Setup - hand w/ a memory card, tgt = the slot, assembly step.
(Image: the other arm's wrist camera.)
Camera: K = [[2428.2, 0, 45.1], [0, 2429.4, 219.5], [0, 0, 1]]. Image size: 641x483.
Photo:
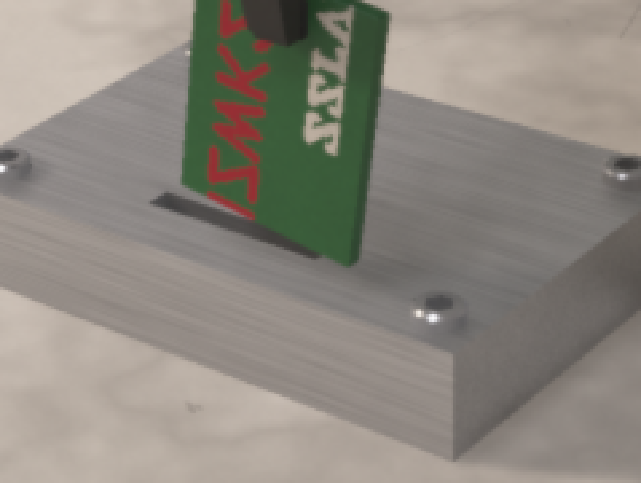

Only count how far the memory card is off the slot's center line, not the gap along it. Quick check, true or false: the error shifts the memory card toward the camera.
True

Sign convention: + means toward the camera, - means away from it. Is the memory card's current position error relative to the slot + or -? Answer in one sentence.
The error is +.

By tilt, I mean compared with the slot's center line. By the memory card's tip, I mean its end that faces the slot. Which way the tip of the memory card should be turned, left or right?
It should be turned to the right.

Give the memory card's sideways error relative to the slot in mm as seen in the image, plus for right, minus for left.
+3.4 mm

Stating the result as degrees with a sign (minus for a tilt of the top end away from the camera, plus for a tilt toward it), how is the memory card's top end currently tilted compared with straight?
+6°
